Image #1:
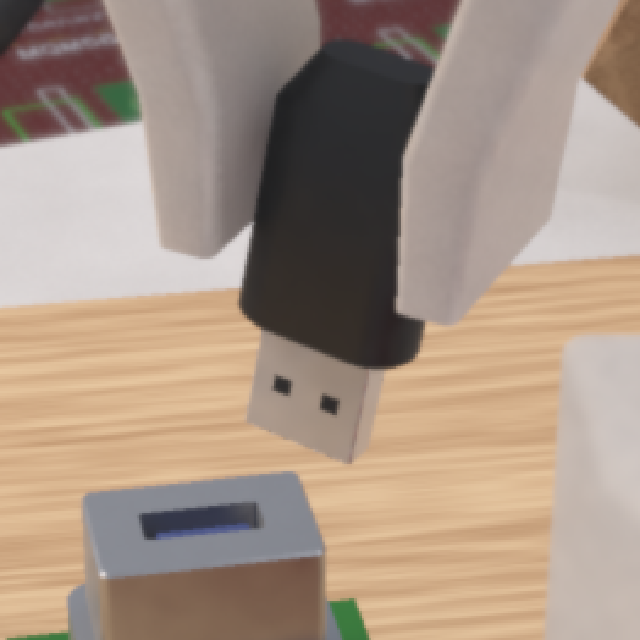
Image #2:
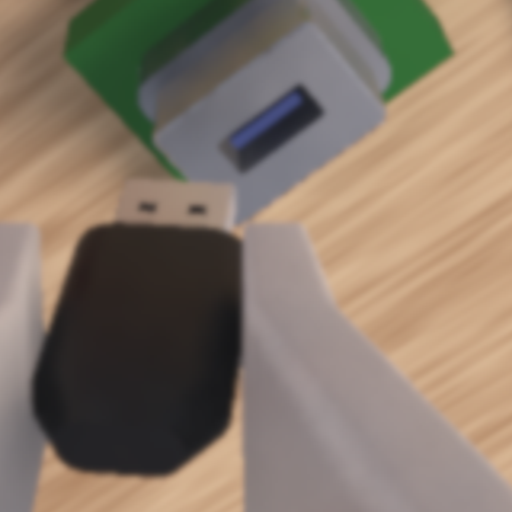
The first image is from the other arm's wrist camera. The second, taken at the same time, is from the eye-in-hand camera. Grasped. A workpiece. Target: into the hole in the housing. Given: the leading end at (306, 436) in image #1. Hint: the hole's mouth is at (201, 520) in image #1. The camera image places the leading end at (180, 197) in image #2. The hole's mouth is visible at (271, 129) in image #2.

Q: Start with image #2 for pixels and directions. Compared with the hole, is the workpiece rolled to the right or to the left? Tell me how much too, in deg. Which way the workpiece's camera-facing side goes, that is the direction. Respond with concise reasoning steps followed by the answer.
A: Across its leading end, its midline runs from (125, 194) to (234, 200)
Matched to the hole, that would run from (138, 223) to (222, 170)
So it's rolled about 39° to the right
So: Right, 39°

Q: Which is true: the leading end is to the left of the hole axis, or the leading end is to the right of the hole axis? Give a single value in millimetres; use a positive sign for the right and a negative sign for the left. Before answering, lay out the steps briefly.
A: Leading end at (180, 197), hole at (271, 129)
Gap along the axis ≈ 11.8 mm
Pushed straight in, it lands at (179, 152)
Its miss has a component of 93.3 px to the left
Scale that way ≈ 8.61 px/mm
Offset = 93.3 / 8.61 = 10.8 mm
So: -10.8

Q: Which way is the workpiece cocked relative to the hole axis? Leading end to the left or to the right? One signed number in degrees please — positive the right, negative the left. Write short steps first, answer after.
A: Leading end at (180, 197)
30 mm back along its center line: (138, 371)
If it were straight, that would be at (182, 344)
The difference has a component of 47.6 px to the left
At about 10.86 px/mm, that's 47.6 / 10.86 = 4.4 mm
Its back end leans asin(4.4 / 30) = 8° that way, so its leading end points to the right
So: +8

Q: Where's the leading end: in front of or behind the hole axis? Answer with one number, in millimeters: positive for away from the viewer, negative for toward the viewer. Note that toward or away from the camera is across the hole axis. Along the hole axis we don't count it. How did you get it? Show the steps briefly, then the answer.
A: Image #2: leading end at (180, 197), hole at (271, 129)
Image #1: leading end at (306, 436), hole at (201, 520)
Let g be the gap along the axis, d the offset away from image #2's camera, and s the offset to the right in image #2
s ≈ -10.8 mm
In image #2 it looks 5.9 mm out along the axis: 0.41 g + 0.91 d + 0.07 s = 5.9
In image #1 it looks 8.2 mm out along the axis: 0.83 g + 0.5 d + 0.24 s = 8.2
Solving: g = 11.8 mm, d = 2.0 mm
So: +2.0

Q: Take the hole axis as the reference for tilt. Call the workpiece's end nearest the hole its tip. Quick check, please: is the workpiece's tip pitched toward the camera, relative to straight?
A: Yes

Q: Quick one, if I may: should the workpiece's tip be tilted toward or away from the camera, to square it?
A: Away

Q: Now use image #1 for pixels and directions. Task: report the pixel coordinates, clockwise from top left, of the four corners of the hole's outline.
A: (137, 513), (257, 500), (266, 527), (144, 541)

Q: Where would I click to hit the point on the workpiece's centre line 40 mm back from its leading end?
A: (379, 68)

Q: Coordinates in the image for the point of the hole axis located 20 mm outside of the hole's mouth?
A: (197, 352)

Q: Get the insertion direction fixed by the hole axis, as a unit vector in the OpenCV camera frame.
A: [0.02, 0.88, 0.47]

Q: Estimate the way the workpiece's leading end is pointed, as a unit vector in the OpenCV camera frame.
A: [-0.15, 0.89, 0.44]

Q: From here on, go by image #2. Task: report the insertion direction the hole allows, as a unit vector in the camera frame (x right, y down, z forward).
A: [-0.03, -0.43, 0.90]

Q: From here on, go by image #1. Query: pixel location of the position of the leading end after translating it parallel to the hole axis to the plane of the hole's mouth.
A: (306, 534)
